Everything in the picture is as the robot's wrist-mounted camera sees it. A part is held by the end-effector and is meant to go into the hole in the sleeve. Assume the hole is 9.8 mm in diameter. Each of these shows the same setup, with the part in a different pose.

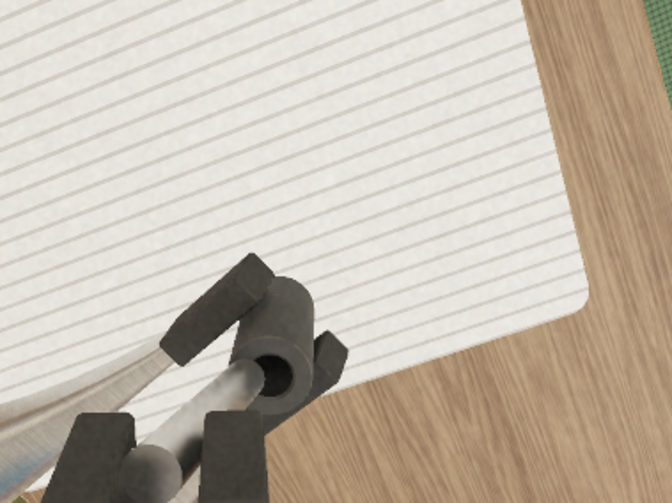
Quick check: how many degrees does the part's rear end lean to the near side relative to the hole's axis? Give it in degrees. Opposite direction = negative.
11
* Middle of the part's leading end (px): (245, 378)
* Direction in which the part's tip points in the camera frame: [0.14, -0.20, 0.97]

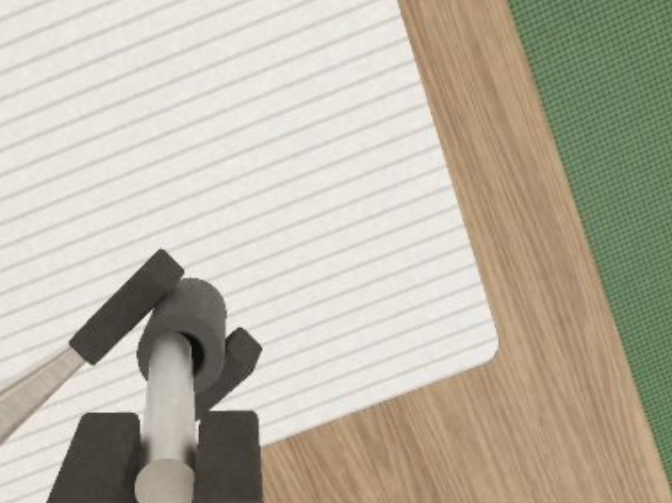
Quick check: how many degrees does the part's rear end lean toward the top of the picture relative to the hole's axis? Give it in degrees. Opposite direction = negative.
0
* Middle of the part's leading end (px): (171, 351)
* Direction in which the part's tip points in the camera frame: [-0.09, -0.29, 0.95]

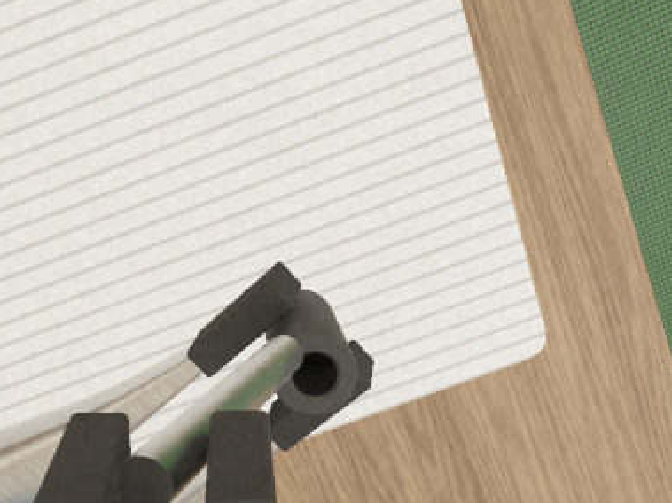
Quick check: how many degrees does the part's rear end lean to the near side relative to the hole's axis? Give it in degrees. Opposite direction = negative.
6
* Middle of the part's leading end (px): (283, 354)
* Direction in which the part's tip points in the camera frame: [0.26, -0.28, 0.92]
